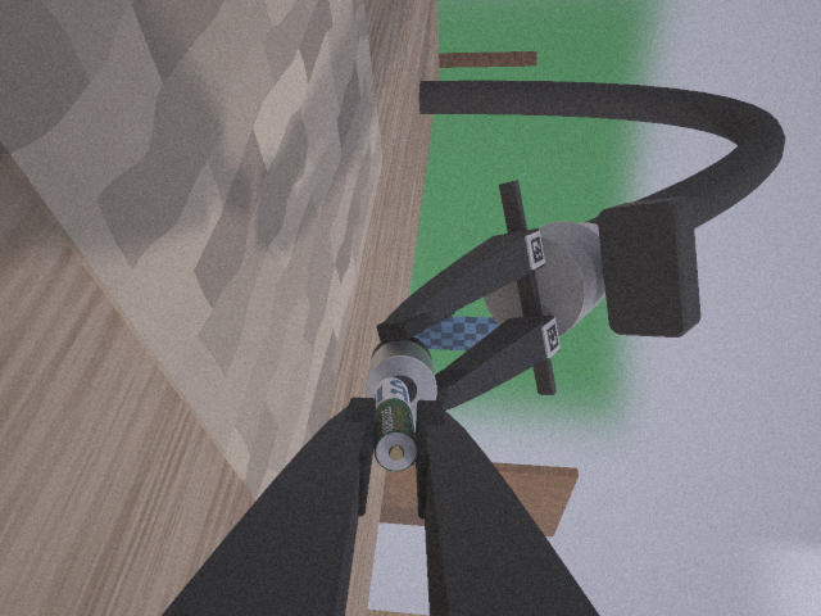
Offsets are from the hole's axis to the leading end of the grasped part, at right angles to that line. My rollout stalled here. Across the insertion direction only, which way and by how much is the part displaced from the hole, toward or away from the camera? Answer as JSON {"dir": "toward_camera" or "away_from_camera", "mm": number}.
{"dir": "toward_camera", "mm": 3.0}
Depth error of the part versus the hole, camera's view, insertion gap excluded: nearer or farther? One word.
nearer
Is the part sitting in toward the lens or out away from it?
in
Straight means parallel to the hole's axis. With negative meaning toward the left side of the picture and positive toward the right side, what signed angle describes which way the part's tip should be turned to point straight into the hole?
+3°
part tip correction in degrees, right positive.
3
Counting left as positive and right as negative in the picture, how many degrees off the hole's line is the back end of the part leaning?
-3°
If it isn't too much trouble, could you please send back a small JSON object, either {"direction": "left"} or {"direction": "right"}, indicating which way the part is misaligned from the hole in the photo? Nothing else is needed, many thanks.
{"direction": "left"}
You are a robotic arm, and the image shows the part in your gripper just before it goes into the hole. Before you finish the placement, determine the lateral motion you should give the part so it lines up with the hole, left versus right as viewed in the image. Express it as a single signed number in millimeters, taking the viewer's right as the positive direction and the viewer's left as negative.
+3.1 mm
